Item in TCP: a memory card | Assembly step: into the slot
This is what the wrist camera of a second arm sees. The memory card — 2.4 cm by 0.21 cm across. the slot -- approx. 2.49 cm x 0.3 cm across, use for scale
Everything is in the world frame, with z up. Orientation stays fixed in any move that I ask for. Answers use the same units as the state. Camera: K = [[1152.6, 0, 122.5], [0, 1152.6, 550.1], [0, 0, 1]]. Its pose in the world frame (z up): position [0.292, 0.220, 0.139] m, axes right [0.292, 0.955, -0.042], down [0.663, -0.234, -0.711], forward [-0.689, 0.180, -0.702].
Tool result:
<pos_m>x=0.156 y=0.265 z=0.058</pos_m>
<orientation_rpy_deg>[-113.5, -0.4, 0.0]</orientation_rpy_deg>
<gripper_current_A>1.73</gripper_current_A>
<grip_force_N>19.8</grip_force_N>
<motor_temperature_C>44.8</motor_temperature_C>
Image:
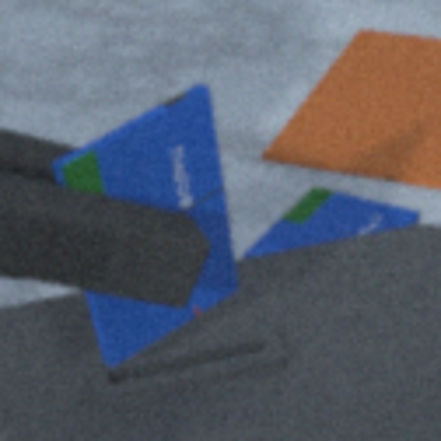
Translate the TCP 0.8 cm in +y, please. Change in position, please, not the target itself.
x=0.000 y=0.008 z=0.000

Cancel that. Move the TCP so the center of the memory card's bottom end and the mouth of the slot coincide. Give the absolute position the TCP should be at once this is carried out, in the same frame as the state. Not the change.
x=0.156 y=0.267 z=0.051
